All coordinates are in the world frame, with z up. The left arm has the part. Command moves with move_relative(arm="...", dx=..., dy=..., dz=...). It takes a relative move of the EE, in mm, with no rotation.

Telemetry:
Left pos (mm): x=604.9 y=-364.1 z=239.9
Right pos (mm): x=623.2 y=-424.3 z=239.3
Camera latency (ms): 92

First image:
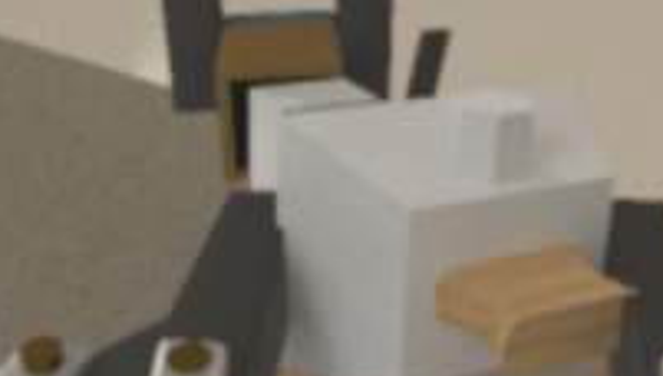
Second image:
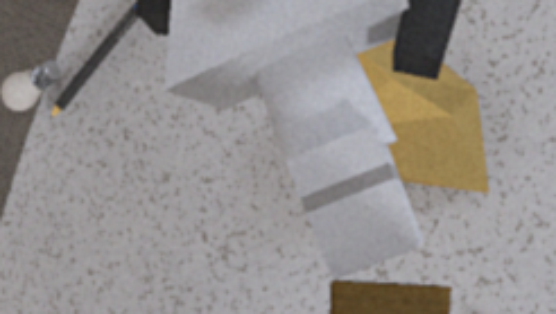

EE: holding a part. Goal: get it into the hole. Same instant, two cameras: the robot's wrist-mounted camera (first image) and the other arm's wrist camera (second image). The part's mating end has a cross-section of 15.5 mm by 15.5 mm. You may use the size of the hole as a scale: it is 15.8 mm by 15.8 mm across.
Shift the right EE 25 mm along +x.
move_relative(arm="right", dx=25.0, dy=0.0, dz=0.0)
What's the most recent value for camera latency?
92 ms
